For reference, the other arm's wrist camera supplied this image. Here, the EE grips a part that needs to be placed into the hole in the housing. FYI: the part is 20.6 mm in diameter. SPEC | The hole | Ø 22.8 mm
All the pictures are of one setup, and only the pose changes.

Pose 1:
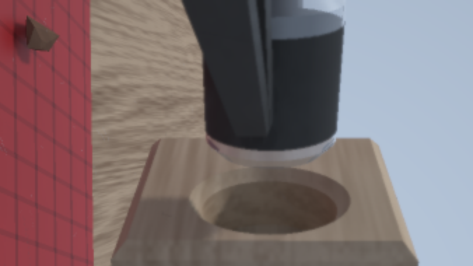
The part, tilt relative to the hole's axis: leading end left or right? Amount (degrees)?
0°
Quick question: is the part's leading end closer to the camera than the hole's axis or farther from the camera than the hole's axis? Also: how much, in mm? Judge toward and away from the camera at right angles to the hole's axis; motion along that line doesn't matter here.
0.0 mm
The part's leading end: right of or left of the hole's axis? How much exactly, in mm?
0.0 mm
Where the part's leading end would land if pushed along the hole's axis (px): [269, 197]
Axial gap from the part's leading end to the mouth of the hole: 8.4 mm

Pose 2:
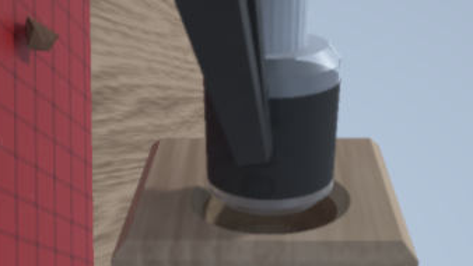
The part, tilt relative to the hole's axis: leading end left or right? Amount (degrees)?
0°
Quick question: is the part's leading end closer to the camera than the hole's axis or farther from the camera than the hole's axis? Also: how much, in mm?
0.0 mm
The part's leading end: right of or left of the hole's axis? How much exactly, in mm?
0.0 mm
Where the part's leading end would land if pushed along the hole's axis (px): [269, 197]
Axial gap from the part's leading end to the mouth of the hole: 0.7 mm

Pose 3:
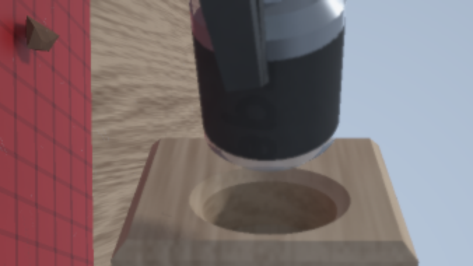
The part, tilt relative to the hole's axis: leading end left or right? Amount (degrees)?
Right, 2°
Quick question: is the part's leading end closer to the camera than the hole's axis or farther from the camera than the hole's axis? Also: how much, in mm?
Closer, 2.2 mm
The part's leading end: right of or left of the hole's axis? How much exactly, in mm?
Right, 0.1 mm
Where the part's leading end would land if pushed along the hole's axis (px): [270, 202]
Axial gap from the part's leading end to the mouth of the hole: 11.0 mm

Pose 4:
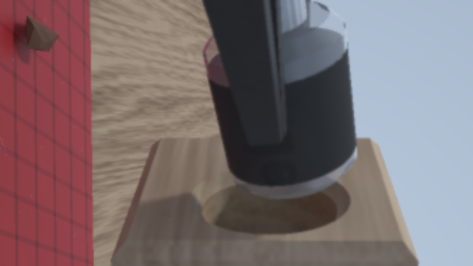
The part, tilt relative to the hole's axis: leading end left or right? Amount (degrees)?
Right, 10°
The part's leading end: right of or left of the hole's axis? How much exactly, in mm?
Right, 3.9 mm
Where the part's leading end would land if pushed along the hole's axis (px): [293, 197]
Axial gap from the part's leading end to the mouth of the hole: 4.7 mm

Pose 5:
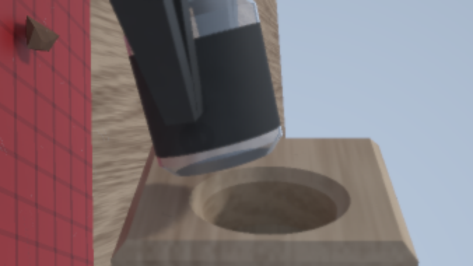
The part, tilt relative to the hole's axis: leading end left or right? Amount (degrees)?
Right, 13°
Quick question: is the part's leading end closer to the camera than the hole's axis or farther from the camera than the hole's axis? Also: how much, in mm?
Farther, 1.0 mm
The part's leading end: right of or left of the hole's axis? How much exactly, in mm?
Left, 7.6 mm
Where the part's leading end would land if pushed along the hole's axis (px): [224, 195]
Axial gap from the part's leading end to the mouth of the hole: 5.9 mm

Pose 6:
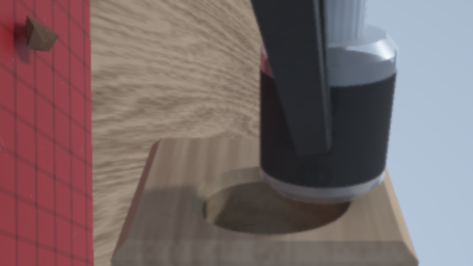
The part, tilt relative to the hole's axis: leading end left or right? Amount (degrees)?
0°
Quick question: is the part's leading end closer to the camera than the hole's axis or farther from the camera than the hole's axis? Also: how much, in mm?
Farther, 2.9 mm
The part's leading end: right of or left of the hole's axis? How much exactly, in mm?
Right, 8.4 mm
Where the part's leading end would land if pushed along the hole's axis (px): [320, 191]
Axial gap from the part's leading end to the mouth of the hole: 1.6 mm

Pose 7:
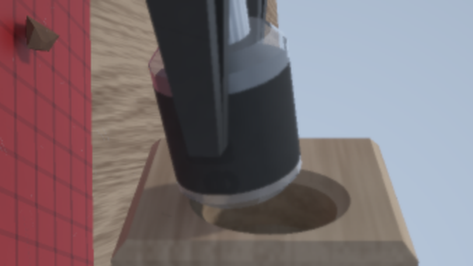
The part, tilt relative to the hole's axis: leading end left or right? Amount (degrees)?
Right, 9°
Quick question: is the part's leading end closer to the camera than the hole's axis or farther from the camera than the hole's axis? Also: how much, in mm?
Farther, 0.9 mm
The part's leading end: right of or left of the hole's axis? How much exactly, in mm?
Left, 4.8 mm
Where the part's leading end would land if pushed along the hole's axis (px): [240, 195]
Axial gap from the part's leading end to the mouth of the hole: 2.3 mm

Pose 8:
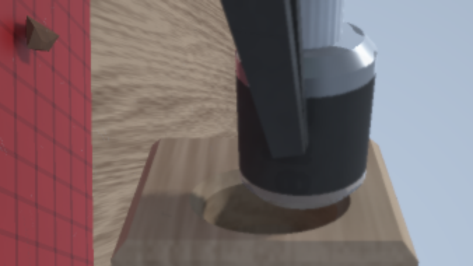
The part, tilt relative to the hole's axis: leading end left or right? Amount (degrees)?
Right, 1°
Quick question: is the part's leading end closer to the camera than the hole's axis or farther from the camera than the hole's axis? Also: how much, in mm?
Farther, 1.2 mm
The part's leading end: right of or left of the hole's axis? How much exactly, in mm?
Right, 5.2 mm
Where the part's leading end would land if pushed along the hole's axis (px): [301, 194]
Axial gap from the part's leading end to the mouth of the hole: 2.2 mm
